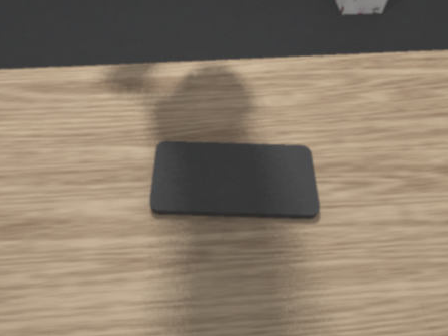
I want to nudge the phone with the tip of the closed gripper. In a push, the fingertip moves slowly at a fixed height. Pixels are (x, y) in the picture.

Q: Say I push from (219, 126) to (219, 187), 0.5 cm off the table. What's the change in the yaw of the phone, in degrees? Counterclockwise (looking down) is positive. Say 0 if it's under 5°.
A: 25
